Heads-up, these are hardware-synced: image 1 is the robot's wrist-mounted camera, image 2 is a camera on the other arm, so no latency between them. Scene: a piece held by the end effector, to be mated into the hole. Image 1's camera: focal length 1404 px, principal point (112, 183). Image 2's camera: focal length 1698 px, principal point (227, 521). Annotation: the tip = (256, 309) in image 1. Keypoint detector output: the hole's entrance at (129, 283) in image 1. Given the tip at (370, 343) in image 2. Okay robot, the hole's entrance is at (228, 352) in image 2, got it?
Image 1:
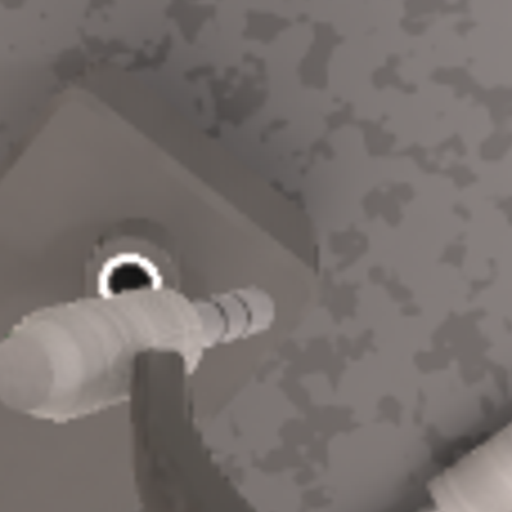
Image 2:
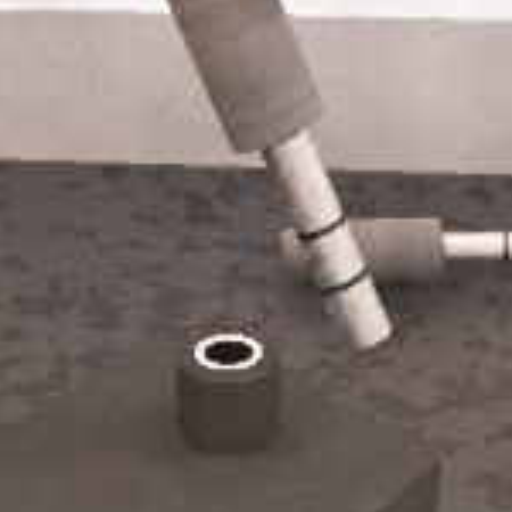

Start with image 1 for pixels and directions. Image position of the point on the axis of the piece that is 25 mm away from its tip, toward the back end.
(176, 330)

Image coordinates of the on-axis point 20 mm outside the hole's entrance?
(113, 326)

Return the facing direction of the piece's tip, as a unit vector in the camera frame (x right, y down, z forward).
[0.49, -0.03, 0.87]

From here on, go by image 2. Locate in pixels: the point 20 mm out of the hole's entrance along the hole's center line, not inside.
(225, 212)

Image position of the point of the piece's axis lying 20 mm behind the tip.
(310, 203)

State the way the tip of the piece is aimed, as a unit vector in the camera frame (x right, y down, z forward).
[0.40, 0.82, 0.40]

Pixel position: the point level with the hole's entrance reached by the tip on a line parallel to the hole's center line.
(369, 360)

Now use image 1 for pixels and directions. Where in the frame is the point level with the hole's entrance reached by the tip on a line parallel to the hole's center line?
(256, 304)

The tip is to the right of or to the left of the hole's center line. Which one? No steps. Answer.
right

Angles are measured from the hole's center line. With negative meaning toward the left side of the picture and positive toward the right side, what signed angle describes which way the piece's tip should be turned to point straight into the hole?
-24°

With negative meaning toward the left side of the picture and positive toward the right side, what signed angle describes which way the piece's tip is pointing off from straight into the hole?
+24°

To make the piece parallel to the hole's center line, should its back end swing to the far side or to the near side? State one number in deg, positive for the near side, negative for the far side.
-5

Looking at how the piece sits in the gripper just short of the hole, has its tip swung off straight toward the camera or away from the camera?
Its tip has swung 5° away from the camera.

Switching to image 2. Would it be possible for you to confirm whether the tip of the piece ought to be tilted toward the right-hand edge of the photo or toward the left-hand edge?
It ought to be tilted toward the left-hand edge.

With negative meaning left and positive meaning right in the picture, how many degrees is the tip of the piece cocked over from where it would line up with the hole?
23°
